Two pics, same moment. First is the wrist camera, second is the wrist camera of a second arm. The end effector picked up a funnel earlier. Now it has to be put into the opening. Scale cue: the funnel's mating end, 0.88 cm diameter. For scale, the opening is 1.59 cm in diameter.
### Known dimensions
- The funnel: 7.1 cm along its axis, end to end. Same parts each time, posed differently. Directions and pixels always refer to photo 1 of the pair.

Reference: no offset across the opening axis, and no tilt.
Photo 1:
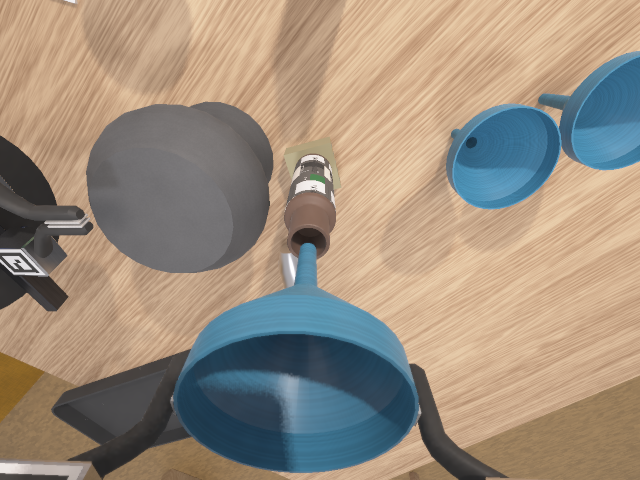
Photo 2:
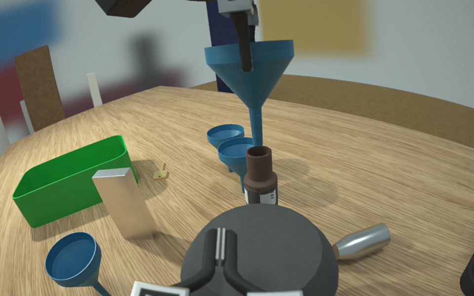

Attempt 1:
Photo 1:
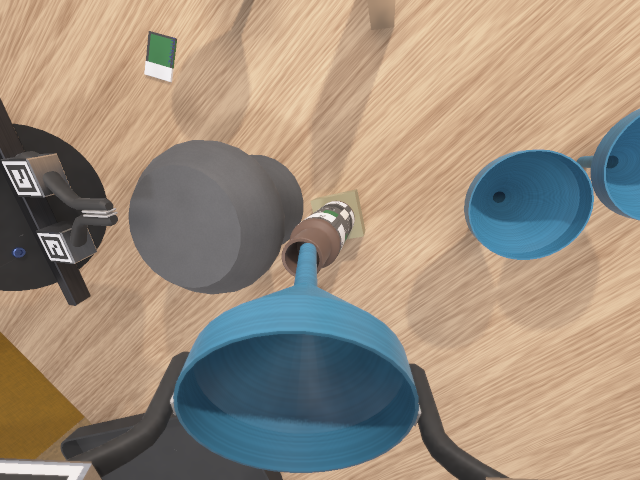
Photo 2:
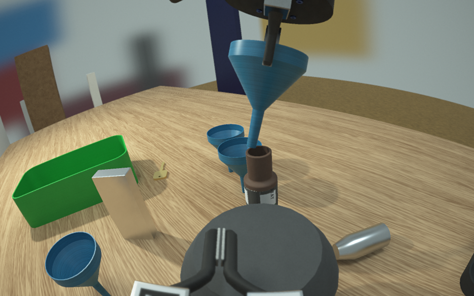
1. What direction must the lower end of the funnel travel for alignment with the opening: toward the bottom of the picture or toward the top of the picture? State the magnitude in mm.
down, 5.0 mm

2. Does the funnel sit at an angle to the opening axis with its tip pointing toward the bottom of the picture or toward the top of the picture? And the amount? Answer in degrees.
up, 16 deg
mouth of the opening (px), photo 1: [301, 258]
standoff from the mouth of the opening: 2.4 mm
